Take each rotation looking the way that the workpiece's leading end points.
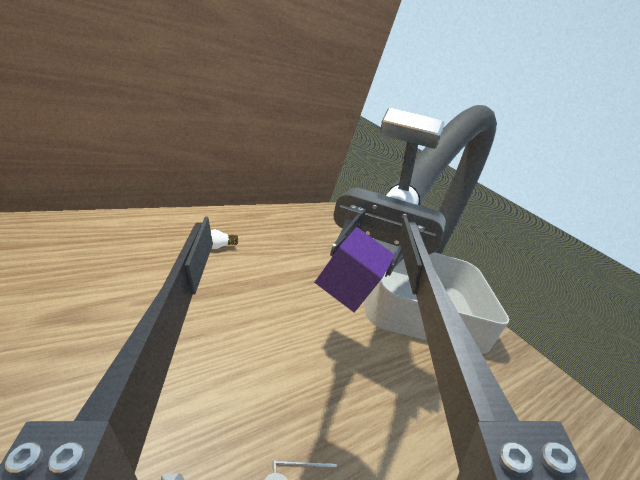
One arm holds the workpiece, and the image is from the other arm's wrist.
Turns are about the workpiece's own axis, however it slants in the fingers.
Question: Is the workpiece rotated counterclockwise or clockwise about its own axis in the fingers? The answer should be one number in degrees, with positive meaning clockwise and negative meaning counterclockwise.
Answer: -20
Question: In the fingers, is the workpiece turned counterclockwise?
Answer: Yes
